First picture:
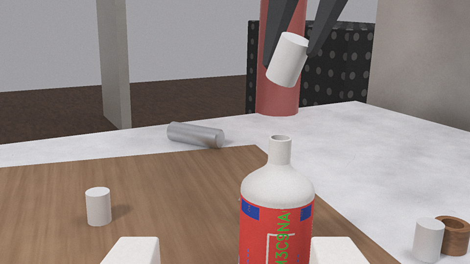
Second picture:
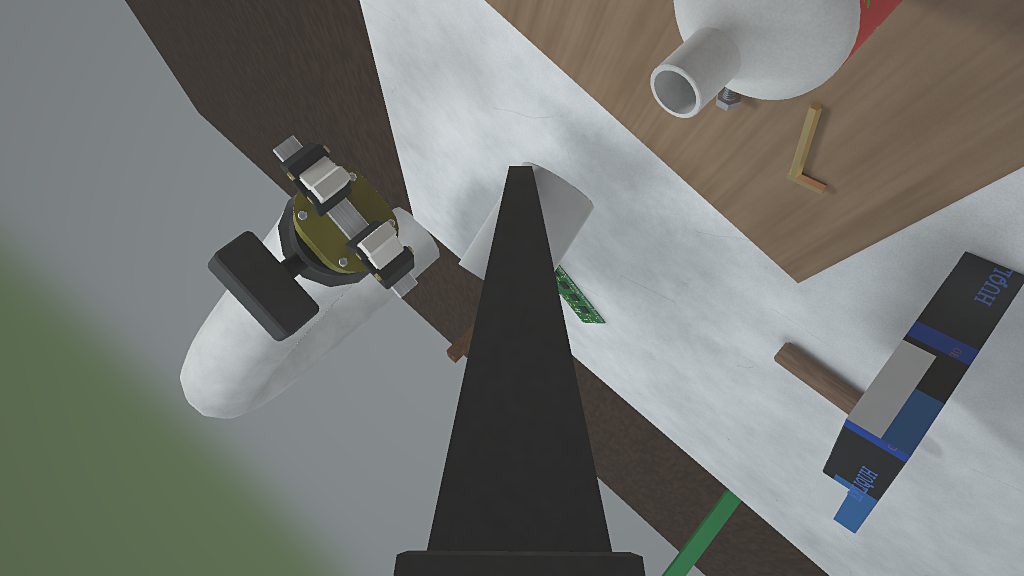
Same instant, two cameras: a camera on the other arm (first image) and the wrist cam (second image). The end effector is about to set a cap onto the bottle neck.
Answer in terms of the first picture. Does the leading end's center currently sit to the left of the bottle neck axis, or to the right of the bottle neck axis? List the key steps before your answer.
Leading end at (280, 79), bottle neck at (280, 137)
Gap along the axis ≈ 38.6 mm
Pushed straight on, it lands at (277, 138)
Its miss has a component of 3.2 px to the left
Scale that way ≈ 1.55 px/mm
Offset = 3.2 / 1.55 = 2.1 mm
=> left
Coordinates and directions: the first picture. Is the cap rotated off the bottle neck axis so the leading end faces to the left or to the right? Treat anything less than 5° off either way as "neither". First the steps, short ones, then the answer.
Leading end at (280, 79)
20 mm back along its center line: (292, 50)
If it were straight, that would be at (281, 46)
The difference has a component of 10.7 px to the right
At about 1.67 px/mm, that's 10.7 / 1.67 = 6.4 mm
Its back end leans asin(6.4 / 20) = 19° that way, so its leading end points to the left
=> left
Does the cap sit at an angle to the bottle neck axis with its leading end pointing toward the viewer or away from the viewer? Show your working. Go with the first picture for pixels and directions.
If it were straight, the cap would be seen about 80° from end-on
It's seen about 69° from end-on
Its back end leans 80 - 69 = 11° toward the viewer, so its leading end points away from the viewer
=> away
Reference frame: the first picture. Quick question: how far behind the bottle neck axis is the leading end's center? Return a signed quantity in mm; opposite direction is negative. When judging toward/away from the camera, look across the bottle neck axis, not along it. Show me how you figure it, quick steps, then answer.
The first picture: leading end at (280, 79), bottle neck at (280, 137)
The second picture: leading end at (558, 185), bottle neck at (674, 92)
Let g be the gap along the axis, d the offset away from the first picture's camera, and s the offset to the right in the first picture
s ≈ -2.1 mm
In the first picture it looks 35.9 mm out along the axis: 0.96 g + 0.3 d = 35.9
In the second picture it looks 31.5 mm out along the axis: 0.77 g - 0.6 d + 0.19 s = 31.5
Solving: g = 38.5 mm, d = -3.7 mm
=> -3.7
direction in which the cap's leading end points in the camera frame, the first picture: [-0.32, 0.81, 0.49]
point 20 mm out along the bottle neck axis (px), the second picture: (623, 141)
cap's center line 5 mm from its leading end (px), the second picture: (546, 203)
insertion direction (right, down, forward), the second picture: [0.68, -0.66, 0.31]
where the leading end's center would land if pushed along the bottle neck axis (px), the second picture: (661, 88)
